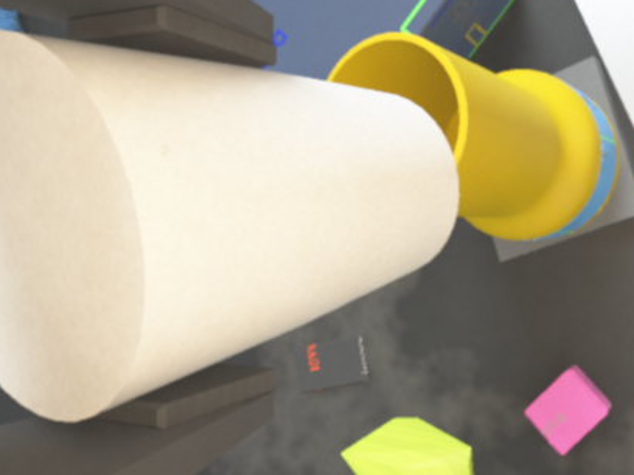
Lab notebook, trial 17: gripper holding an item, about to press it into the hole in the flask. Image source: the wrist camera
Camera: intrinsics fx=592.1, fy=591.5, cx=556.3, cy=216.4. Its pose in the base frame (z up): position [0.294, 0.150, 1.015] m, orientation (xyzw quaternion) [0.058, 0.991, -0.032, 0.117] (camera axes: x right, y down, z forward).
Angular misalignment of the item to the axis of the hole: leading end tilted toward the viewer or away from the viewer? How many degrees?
Toward, 2°
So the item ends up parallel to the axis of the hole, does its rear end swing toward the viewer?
Yes
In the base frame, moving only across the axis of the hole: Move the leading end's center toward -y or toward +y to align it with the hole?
-y
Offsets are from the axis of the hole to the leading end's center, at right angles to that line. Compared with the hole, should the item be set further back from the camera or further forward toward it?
Further back
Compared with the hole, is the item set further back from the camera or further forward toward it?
Further forward
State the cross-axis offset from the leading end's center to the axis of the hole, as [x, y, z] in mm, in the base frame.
[11.3, -14.6, -1.1]
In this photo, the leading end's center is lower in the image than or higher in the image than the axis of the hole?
Lower
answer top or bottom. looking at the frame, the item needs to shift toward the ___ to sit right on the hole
top
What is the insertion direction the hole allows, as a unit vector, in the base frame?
[-0.14, -0.03, -0.99]
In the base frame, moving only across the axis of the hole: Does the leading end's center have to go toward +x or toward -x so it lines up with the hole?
+x
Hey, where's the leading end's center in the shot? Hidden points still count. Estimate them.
[382, 185]
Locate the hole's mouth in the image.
[386, 124]
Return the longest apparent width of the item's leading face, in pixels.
181 px
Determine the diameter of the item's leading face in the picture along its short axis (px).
141 px
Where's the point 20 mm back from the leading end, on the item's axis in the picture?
[274, 199]
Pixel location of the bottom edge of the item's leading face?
[378, 271]
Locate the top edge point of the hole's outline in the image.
[398, 39]
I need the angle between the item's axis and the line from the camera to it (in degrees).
41°
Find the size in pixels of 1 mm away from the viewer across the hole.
4.3
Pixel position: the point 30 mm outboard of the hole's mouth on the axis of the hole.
[255, 92]
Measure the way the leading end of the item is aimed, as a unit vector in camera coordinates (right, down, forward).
[0.41, -0.14, 0.90]
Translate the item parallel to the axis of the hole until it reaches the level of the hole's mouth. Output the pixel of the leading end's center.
[444, 190]
